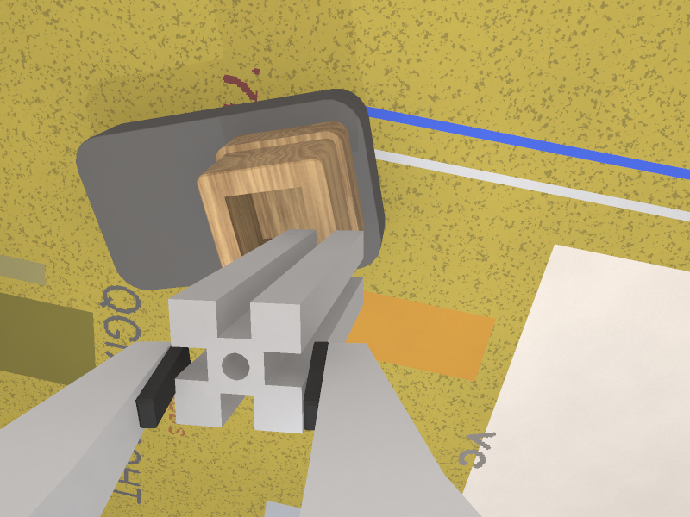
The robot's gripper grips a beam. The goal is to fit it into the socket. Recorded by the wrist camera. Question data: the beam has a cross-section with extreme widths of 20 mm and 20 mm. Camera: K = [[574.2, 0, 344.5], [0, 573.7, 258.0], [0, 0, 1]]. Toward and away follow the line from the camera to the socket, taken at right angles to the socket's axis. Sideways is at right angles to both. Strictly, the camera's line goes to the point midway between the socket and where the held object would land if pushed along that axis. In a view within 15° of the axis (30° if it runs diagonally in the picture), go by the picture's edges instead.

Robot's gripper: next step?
Tilt the beam's rear end 8 degrees right and 13 degrees away from the camera, pivoting on its tip. Twist it 8 degrees counterclockwise, as seen from its rear end. Shift the beam 18 mm left and 1 mm towards the camera. Then guide it straight in.
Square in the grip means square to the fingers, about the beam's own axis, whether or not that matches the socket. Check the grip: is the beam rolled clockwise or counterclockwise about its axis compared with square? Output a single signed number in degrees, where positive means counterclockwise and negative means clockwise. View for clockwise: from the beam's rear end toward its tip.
0
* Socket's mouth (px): [271, 229]
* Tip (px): [326, 266]
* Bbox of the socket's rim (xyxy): [224, 186, 317, 268]
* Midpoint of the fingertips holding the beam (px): [252, 352]
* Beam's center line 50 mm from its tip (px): [274, 323]
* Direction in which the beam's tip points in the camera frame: [0.16, -0.20, 0.97]
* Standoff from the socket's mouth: 3 mm
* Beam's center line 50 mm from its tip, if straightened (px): [283, 385]
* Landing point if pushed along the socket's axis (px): [328, 261]
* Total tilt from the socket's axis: 15 degrees
